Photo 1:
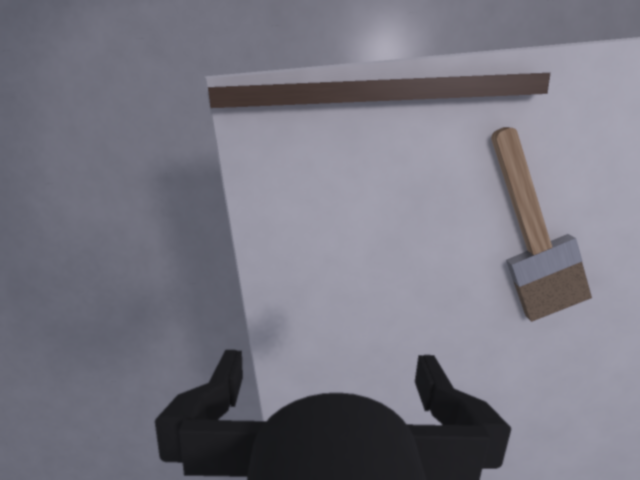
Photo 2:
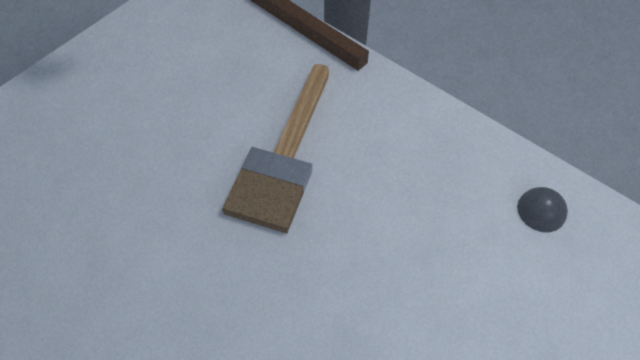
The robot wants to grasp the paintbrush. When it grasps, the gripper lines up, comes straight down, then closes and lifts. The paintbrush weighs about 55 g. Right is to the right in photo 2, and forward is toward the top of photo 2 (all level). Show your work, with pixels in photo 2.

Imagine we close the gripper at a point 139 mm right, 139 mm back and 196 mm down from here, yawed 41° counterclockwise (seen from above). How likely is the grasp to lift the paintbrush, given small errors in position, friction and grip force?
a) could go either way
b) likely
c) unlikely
Open fingertips: (243, 137) and (325, 143)
Their height above the table: 8 mm
Way in: clear.
The fingers overlap it by 4 mm from their tips.
Width at the pads: 21 mm
Once gripped, the pads press on it head-on.
Weight: about 55 g
Center of mass: (282, 158), 21 mm horizontally from the middle of where it's gripped
The pads can hold that.
Answer: b
